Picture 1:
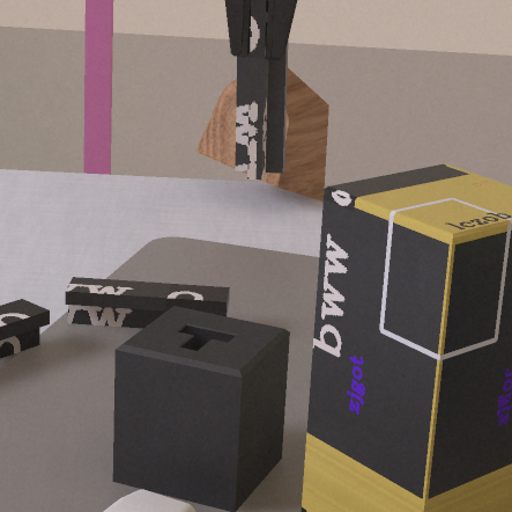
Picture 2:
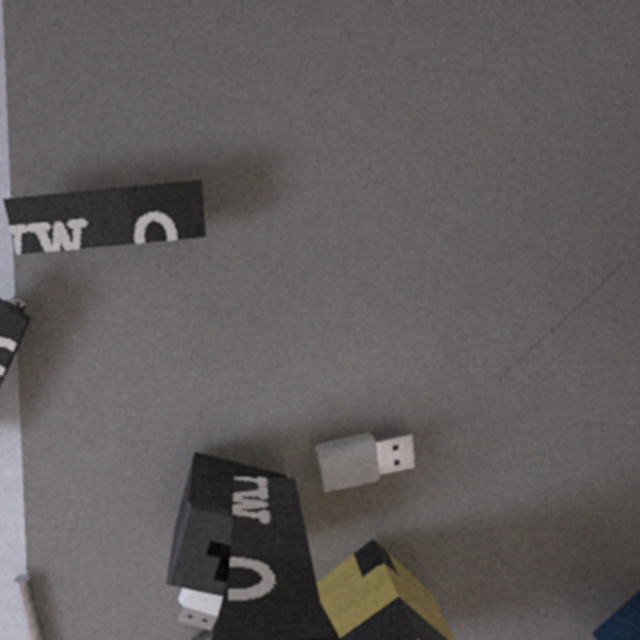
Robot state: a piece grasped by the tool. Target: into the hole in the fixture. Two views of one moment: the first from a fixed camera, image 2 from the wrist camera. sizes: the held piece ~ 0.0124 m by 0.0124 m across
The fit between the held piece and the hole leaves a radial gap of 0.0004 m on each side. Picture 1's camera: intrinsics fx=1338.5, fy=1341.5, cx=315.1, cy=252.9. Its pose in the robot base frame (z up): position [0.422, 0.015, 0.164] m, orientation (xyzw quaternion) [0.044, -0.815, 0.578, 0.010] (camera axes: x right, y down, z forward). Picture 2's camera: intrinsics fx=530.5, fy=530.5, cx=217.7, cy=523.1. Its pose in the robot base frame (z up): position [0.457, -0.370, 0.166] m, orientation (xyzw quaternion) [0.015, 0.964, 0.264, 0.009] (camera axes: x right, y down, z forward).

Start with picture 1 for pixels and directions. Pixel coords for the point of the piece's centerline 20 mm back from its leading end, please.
(259,97)

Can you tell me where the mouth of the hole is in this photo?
(200,338)

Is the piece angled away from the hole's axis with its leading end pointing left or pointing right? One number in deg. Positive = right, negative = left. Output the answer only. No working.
2

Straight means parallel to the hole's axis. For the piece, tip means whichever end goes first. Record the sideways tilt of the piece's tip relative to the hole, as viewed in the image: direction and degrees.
Right, 2°

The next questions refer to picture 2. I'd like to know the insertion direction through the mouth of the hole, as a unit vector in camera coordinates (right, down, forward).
[0.01, -0.51, 0.86]

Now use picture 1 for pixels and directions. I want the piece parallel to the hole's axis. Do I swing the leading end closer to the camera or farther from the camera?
farther

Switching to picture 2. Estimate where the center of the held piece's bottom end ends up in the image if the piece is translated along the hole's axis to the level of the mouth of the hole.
(255,447)

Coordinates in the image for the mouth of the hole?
(226,564)

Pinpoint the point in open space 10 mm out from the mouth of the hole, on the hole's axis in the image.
(226,584)

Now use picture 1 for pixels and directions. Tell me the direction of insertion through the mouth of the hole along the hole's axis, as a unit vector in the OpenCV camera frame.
[-0.07, 0.94, 0.33]

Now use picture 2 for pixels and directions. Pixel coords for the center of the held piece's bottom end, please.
(263,504)

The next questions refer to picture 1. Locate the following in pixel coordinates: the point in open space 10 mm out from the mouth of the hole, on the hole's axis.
(201,299)

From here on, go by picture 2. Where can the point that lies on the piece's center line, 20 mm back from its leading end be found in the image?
(266,554)

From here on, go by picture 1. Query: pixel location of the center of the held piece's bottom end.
(257,173)

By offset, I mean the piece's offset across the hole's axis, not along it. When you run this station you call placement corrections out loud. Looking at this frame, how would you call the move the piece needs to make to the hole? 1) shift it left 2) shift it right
1

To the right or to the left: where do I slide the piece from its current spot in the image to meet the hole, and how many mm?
To the left, 12.4 mm

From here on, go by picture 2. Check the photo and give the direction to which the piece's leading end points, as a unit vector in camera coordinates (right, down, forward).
[0.05, -0.47, 0.88]

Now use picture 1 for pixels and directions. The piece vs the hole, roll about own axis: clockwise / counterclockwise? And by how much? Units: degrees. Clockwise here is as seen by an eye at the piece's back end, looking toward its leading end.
15 deg counterclockwise

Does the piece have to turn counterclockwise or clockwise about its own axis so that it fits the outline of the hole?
clockwise

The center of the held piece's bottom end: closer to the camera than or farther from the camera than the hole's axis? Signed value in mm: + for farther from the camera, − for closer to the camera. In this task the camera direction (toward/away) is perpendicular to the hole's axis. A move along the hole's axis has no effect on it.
35.8

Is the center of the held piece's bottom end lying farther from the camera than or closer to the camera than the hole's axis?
farther

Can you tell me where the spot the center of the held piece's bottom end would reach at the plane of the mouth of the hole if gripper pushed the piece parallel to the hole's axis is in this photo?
(251,287)

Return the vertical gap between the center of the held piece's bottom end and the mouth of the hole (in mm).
31.4

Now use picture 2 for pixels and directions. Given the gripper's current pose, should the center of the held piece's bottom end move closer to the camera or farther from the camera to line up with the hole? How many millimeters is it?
36.6 mm farther

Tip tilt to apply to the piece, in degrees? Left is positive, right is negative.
+2°

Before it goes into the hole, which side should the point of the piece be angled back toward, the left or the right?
It should be angled back toward the left.
